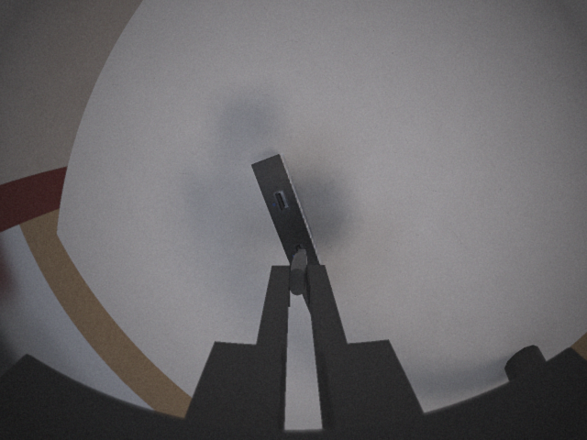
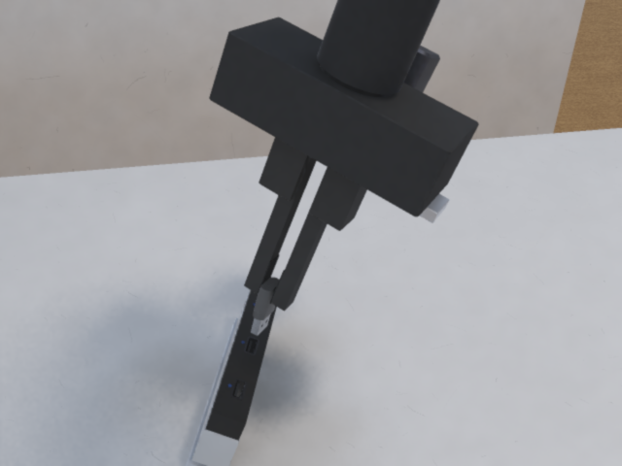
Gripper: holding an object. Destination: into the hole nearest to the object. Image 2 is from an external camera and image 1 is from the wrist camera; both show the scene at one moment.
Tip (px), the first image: [302, 258]
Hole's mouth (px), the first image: [301, 253]
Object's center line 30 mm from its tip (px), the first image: [297, 280]
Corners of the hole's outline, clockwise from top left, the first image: [294, 246], [302, 243], [308, 260], [301, 262]
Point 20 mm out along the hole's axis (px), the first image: [302, 265]
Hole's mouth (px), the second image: [251, 345]
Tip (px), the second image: [258, 329]
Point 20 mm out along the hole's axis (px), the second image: [261, 320]
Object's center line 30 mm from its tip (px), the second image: [270, 287]
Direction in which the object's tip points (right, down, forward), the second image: [-0.24, 0.83, 0.50]
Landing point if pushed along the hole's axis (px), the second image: [252, 344]
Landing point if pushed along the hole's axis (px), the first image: [301, 251]
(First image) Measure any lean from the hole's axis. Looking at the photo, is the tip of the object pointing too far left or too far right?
It's pointing too far right.
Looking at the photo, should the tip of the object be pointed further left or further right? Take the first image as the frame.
It should be pointed further left.
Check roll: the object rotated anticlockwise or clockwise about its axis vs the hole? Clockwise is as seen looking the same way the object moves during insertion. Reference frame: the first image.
Clockwise
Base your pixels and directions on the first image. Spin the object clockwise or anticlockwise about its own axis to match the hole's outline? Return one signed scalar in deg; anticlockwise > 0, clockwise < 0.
20
